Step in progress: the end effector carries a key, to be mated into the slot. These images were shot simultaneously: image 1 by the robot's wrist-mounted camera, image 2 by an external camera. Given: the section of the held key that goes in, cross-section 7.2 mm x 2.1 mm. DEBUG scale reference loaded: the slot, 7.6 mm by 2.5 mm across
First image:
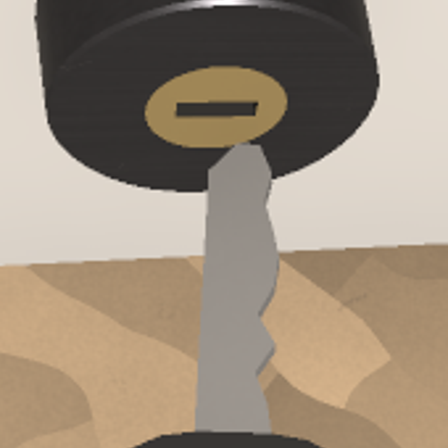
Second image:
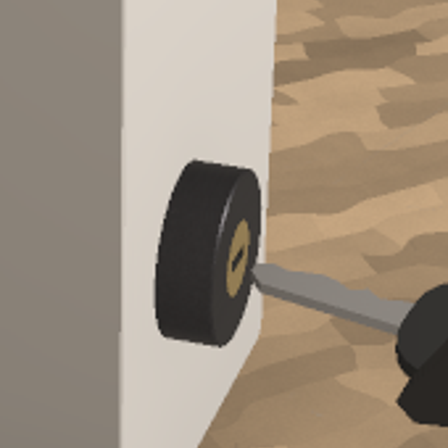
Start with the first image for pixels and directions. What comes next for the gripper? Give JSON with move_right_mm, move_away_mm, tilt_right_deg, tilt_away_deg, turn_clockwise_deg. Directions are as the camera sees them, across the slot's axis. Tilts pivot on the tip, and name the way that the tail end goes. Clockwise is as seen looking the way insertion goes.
{"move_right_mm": -2.4, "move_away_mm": -4.4, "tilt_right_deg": 11, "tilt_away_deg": 0, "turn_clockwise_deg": 9}
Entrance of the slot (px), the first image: [216, 109]
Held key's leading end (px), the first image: [248, 149]
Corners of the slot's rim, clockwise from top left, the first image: [176, 102], [258, 100], [255, 116], [174, 117]
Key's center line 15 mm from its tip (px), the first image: [241, 293]
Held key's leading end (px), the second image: [253, 271]
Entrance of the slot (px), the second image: [237, 258]
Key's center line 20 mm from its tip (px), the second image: [359, 304]
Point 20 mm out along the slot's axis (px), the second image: [351, 277]
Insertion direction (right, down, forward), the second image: [-0.98, -0.17, 0.14]
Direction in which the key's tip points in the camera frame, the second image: [-0.92, -0.28, 0.27]
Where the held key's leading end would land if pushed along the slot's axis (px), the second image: [242, 269]
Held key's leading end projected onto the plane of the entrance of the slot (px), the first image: [245, 131]
